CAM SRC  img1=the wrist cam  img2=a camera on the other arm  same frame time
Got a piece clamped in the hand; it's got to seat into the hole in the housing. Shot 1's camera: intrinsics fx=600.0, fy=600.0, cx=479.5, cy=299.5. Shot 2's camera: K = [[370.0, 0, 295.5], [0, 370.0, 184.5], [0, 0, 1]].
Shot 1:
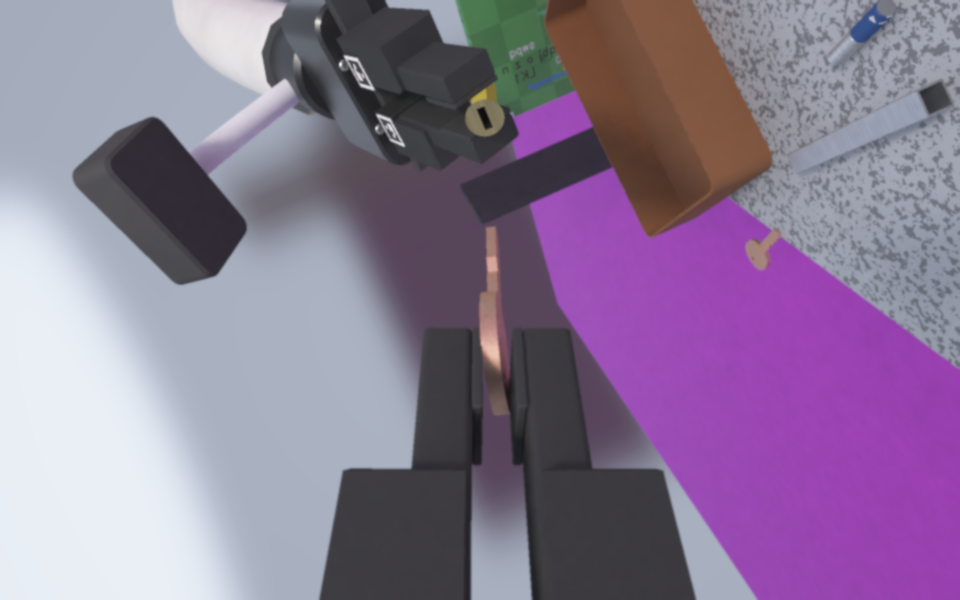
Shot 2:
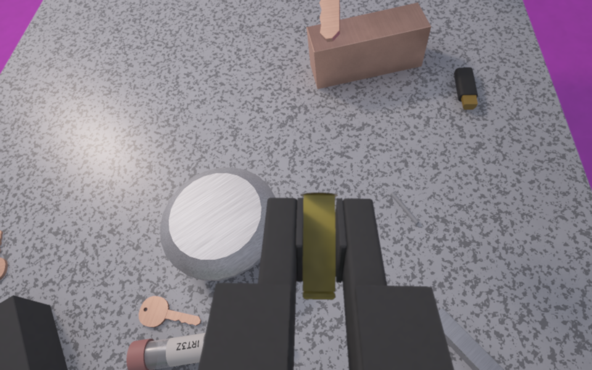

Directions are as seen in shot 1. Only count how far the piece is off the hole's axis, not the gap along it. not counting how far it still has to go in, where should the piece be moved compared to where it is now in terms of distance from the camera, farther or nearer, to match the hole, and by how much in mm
nearer, 3.8 mm
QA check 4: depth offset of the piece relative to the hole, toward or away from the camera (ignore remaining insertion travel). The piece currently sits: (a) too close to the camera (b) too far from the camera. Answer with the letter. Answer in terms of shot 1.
b
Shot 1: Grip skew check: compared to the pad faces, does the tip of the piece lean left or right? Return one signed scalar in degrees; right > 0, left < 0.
0.0
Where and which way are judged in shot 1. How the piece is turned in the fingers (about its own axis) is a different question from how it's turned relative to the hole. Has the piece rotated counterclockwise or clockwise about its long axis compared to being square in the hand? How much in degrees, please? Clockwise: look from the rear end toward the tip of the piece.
counterclockwise, 9.3°
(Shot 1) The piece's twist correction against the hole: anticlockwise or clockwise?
The twist correction is anticlockwise.
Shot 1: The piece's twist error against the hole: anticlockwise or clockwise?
The twist error is clockwise.
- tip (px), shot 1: (492, 231)
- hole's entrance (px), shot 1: (484, 118)
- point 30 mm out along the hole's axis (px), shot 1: (485, 159)
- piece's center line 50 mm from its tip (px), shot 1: (496, 360)
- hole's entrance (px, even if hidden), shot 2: (319, 195)
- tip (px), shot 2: (329, 40)
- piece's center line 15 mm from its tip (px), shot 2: (329, 7)
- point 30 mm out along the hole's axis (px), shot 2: (319, 119)
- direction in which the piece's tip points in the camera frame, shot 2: [-0.02, 0.98, -0.18]
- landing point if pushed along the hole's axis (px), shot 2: (329, 195)
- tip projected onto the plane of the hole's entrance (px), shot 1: (489, 127)
